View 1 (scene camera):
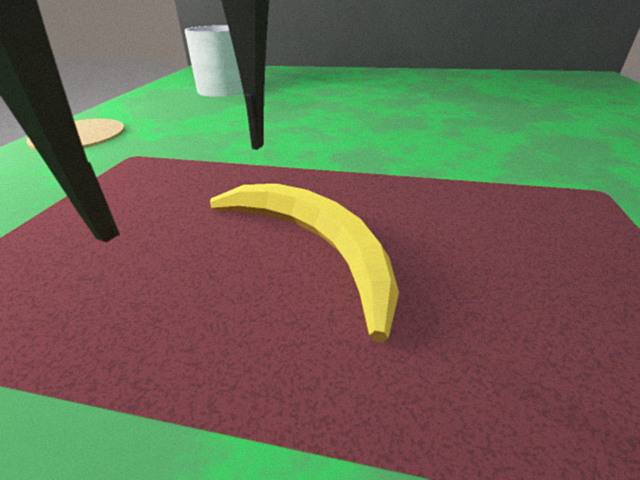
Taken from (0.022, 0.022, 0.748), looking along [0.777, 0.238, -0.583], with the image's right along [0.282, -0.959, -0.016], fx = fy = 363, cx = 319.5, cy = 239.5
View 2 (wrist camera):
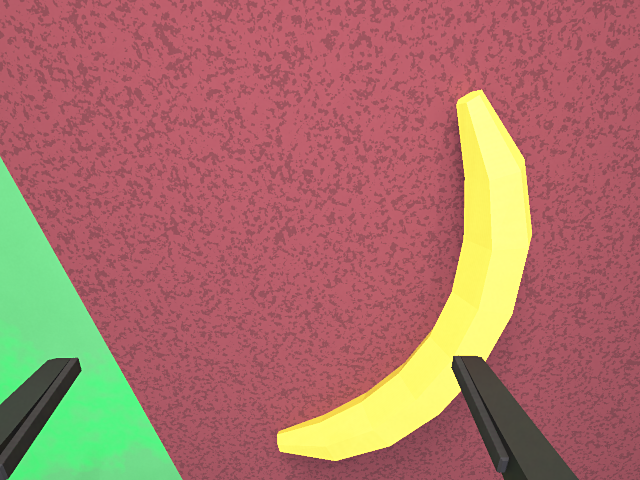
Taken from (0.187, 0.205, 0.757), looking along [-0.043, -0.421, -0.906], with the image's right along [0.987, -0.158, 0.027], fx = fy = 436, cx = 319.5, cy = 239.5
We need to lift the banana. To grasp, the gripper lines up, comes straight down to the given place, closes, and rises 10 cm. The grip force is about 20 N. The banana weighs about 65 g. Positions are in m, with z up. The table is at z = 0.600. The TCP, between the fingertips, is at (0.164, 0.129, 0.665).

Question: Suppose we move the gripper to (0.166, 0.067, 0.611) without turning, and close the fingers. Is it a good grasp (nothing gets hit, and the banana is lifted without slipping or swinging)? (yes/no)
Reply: no

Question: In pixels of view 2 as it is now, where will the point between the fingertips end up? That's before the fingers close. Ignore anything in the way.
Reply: (313, 389)

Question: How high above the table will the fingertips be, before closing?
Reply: 0.011 m

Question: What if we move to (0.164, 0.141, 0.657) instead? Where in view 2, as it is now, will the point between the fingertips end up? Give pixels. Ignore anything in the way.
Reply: (261, 305)

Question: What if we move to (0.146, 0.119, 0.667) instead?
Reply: (214, 403)

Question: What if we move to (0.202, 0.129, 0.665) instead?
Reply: (413, 341)
